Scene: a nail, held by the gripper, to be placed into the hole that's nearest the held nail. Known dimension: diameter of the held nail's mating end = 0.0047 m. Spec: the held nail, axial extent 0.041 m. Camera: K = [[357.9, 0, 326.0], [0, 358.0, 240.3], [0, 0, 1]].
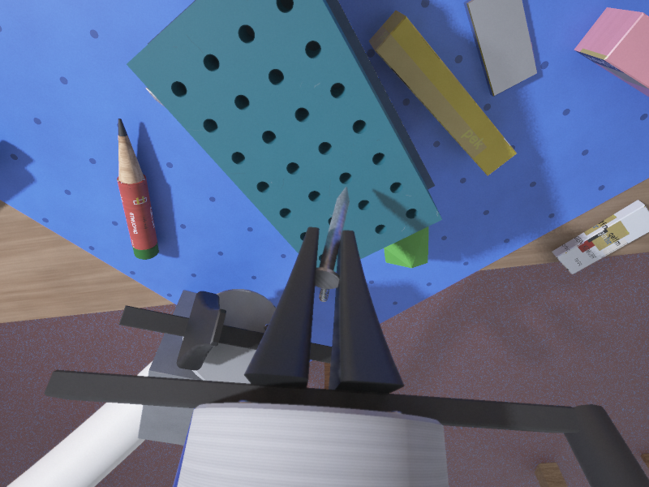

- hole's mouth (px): (345, 178)
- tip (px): (346, 187)
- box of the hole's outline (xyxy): [339, 172, 352, 184]
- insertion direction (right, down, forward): [-0.01, -0.61, 0.79]
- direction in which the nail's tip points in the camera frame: [0.20, -0.77, 0.60]
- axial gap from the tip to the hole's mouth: 8.7 mm
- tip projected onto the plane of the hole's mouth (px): (345, 176)

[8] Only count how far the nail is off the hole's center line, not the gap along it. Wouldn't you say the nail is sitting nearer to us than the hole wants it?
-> Yes

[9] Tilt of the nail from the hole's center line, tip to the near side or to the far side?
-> near side

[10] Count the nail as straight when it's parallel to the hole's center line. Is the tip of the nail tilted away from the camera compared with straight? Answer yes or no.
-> no

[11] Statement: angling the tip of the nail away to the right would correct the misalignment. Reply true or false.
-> false

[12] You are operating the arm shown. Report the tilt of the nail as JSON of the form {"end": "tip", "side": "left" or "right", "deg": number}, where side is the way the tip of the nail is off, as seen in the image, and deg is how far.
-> {"end": "tip", "side": "right", "deg": 14.2}
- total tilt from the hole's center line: 19.2°
